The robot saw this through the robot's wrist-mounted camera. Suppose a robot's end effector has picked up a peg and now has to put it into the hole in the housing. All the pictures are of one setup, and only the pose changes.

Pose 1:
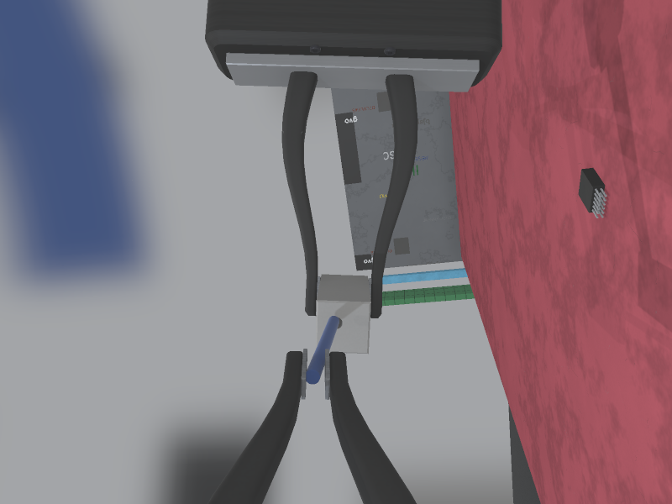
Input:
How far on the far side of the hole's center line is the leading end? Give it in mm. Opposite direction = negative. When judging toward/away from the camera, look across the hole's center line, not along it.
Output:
-2.3

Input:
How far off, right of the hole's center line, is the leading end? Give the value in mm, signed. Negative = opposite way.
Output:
-1.0

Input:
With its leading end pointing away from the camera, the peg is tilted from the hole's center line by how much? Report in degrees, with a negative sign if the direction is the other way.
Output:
5

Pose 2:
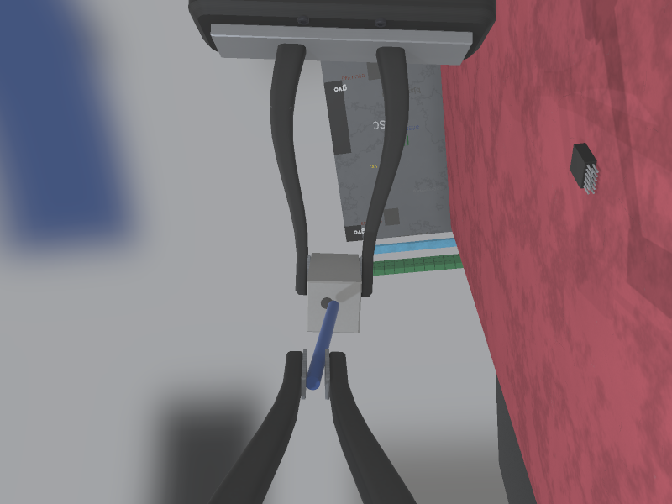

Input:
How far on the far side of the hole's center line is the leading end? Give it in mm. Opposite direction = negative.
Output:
-1.0

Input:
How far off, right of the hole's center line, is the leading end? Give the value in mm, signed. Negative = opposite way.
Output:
2.7

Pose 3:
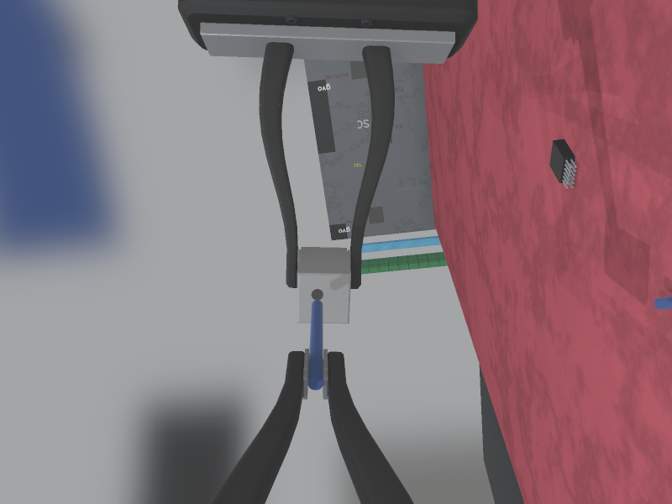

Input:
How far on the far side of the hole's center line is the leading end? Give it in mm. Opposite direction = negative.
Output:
0.0

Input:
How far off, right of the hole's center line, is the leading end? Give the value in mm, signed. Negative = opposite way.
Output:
0.0

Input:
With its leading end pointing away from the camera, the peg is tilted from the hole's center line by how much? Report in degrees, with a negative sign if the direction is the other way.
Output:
0

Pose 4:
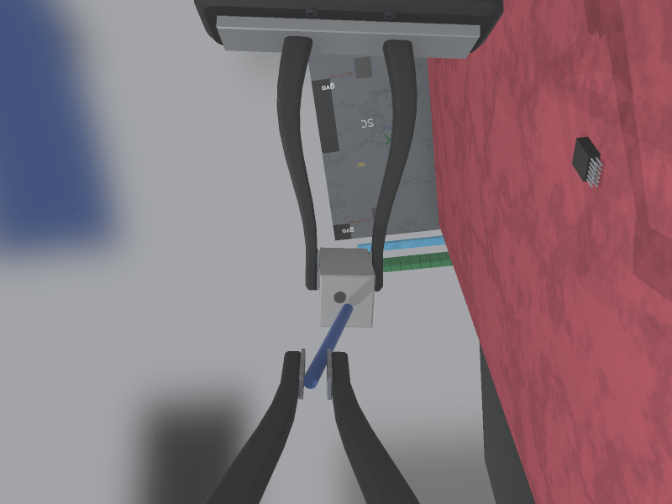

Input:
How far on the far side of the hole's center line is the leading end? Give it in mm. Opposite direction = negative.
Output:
3.3

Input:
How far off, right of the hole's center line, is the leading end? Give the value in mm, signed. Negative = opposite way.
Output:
2.4

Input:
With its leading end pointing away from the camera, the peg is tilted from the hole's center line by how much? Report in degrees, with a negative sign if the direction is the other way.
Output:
3
